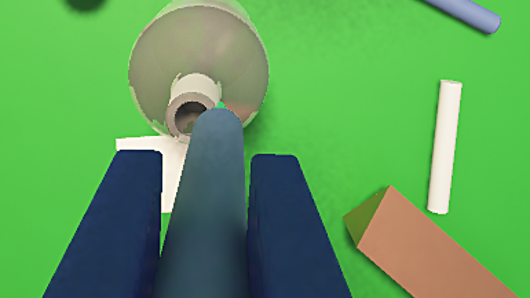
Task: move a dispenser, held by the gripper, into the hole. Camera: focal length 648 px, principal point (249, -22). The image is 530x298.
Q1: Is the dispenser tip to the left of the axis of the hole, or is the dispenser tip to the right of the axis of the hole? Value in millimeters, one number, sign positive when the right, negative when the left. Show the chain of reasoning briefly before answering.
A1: Tip at (220, 104), hole at (192, 118)
Gap along the axis ≈ 0.2 mm
Pushed straight in, it lands at (220, 104)
Its miss has a component of 28.6 px to the right
Scale that way ≈ 4.88 px/mm
Offset = 28.6 / 4.88 = 5.9 mm
Answer: 5.9
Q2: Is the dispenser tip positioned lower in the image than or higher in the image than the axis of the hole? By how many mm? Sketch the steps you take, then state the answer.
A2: Tip at (220, 104), hole at (192, 118)
Gap along the axis ≈ 0.2 mm
Pushed straight in, it lands at (220, 104)
Its miss has a component of 14.1 px toward the top of the picture
Scale that way ≈ 4.82 px/mm
Offset = 14.1 / 4.82 = 2.9 mm
Answer: 2.9 mm higher
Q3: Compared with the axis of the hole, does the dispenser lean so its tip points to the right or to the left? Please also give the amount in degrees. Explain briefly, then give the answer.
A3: Tip at (220, 104)
50 mm back along its center line: (211, 192)
If it were straight, that would be at (222, 193)
The difference has a component of 11.4 px to the left
At about 7.8 px/mm, that's 11.4 / 7.8 = 1.5 mm
Its back end leans asin(1.5 / 50) = 2° that way, so its tip points to the right
Answer: 2 degrees right
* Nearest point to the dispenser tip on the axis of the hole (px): (192, 119)
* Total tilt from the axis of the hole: 2 degrees
